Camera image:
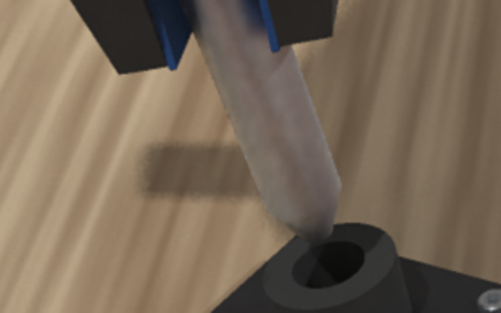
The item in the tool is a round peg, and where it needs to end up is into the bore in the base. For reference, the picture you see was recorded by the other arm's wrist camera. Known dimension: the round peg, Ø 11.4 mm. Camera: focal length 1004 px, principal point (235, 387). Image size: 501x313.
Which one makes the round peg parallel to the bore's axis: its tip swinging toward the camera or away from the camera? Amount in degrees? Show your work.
Tip at (318, 233)
30 mm back along its center line: (247, 50)
If it were straight, that would be at (259, 48)
The difference has a component of 2.8 px away from the camera
At about 3.06 px/mm, that's 2.8 / 3.06 = 0.9 mm
Its rear end leans asin(0.9 / 30) = 2° that way, so its tip points toward the camera
=> Away, 2°

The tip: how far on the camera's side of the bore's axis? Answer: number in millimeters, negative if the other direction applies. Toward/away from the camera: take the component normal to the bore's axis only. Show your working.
Tip at (318, 233), bore at (328, 264)
Gap along the axis ≈ 5.8 mm
Pushed straight in, it lands at (328, 264)
Its miss has a component of 0.2 px away from the camera
Scale that way ≈ 3.75 px/mm
Offset = 0.2 / 3.75 = 0.1 mm
=> -0.1

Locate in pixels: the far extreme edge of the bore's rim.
(321, 244)

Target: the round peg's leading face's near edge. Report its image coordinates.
(320, 241)

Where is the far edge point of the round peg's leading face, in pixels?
(316, 226)

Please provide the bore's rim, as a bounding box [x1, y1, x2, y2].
[291, 241, 365, 288]

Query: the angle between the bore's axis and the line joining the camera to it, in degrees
55°

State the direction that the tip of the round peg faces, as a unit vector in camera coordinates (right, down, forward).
[0.36, 0.71, 0.60]

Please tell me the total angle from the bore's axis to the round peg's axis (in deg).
3°
